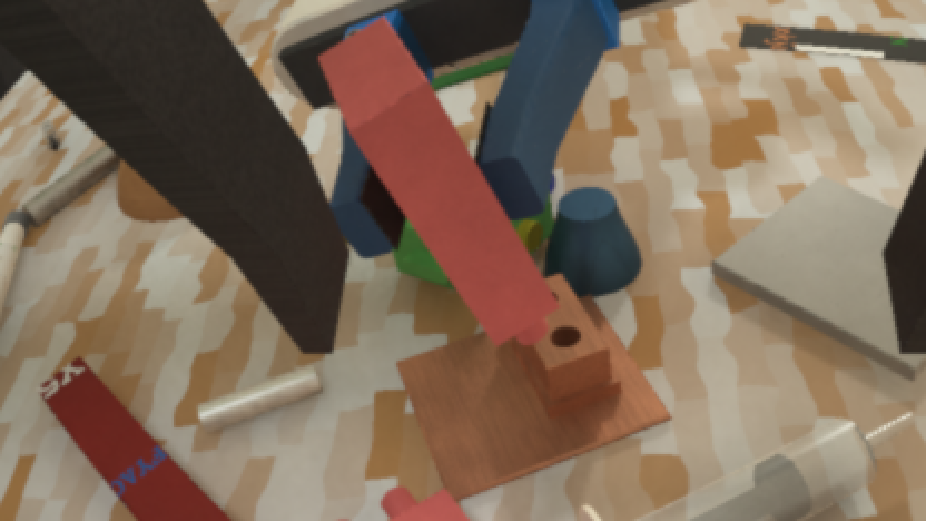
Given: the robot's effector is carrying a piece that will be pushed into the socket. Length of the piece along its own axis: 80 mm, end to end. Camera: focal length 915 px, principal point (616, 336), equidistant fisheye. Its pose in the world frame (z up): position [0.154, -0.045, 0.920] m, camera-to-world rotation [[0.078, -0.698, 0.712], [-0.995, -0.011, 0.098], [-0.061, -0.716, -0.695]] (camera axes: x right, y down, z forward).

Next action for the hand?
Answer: Tilt the piece's rear end 16° right and 3° to the far side, pivoting on its tip. Move the piece 8.8 mm right and 23.0 mm to the far side. Then slide it straight in.

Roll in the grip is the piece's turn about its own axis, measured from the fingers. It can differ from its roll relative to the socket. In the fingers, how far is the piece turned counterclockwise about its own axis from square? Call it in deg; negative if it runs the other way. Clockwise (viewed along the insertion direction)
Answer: +28

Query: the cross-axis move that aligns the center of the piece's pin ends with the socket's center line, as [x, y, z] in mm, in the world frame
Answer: [24.4, -2.9, 0.0]

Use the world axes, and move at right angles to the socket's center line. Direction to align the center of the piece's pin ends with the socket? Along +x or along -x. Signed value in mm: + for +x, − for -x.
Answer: +24.4

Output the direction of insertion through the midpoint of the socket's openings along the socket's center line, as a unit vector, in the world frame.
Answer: [0.00, 0.00, -1.00]

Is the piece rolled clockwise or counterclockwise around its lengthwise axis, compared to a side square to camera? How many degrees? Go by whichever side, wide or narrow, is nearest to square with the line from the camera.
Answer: clockwise, 1°

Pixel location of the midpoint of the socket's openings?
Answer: (554, 317)

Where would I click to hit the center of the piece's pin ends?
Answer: (520, 311)

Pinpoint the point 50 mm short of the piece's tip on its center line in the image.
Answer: (432, 172)

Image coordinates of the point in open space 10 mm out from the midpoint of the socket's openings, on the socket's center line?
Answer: (550, 292)

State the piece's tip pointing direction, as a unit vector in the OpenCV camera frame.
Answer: [0.33, 0.60, 0.73]

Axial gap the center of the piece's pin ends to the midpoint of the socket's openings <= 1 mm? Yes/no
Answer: no

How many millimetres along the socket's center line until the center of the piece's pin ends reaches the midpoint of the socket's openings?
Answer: 25.0 mm

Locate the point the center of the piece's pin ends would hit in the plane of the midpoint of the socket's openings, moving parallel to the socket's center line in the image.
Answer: (532, 378)
